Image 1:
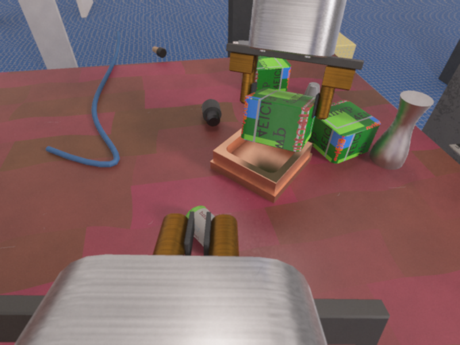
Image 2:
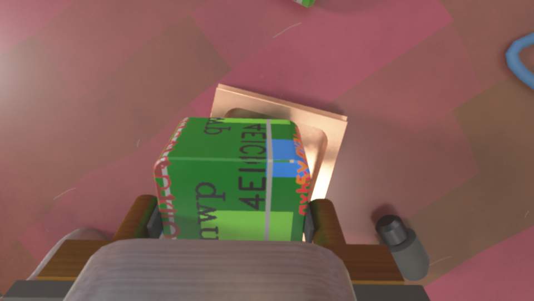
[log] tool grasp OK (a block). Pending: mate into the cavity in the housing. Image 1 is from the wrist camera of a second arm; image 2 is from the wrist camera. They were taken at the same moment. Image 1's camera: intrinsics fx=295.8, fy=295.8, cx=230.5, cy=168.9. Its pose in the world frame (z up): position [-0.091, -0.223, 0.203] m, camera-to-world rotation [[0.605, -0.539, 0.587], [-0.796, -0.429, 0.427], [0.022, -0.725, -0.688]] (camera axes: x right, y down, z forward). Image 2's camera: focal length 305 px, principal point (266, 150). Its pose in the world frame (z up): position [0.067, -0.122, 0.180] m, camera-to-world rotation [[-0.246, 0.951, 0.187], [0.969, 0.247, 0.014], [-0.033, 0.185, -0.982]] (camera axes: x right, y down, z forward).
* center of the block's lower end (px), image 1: (276, 136)
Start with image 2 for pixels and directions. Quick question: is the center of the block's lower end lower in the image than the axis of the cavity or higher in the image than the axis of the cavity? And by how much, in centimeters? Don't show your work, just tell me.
higher, 0.37 cm
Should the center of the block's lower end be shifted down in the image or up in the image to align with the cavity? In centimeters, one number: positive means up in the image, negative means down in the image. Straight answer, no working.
-0.37
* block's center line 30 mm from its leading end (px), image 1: (282, 103)
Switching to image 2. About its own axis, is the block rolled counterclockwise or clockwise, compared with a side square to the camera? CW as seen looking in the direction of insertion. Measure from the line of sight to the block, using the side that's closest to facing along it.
counterclockwise
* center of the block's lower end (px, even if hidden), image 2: (239, 170)
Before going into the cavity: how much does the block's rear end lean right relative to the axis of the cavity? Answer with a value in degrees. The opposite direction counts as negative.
3
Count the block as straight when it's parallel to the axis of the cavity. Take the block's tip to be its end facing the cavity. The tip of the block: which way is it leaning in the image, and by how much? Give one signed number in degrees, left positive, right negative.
3°
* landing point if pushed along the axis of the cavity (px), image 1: (274, 152)
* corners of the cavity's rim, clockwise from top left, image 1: (223, 149), (255, 123), (303, 144), (273, 175)
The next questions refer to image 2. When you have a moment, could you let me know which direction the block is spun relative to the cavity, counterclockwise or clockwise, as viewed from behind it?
Counterclockwise
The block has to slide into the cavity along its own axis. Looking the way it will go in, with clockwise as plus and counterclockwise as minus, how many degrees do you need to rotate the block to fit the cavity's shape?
+12°
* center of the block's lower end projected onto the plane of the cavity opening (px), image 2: (243, 161)
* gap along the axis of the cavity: 1.82 cm
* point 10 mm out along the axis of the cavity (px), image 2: (265, 173)
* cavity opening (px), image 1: (263, 146)
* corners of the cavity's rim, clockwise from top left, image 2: (226, 104), (331, 131), (302, 229), (204, 204)
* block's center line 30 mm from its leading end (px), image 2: (234, 211)
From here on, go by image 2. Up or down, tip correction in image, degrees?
Down 17°
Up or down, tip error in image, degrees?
Up 17°
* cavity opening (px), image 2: (265, 168)
